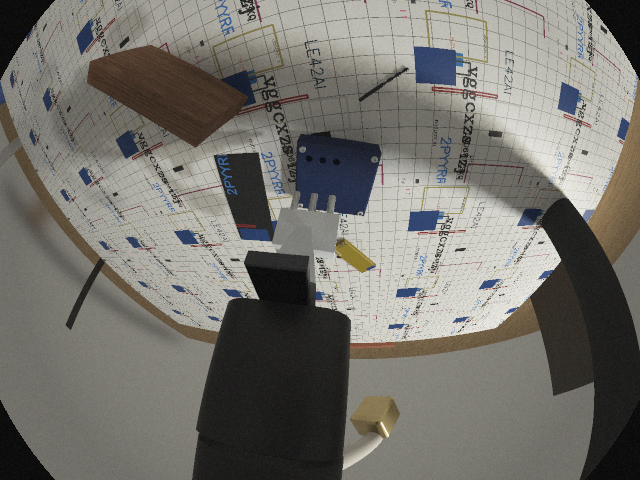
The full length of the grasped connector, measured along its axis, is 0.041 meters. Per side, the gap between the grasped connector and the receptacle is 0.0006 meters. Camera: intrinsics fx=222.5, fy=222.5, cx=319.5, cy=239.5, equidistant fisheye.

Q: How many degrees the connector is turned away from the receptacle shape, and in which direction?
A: 4° counterclockwise

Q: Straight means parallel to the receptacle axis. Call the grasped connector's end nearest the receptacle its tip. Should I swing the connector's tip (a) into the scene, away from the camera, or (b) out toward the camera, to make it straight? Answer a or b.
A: a

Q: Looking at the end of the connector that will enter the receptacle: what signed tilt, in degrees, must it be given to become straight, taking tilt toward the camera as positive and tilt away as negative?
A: -20°
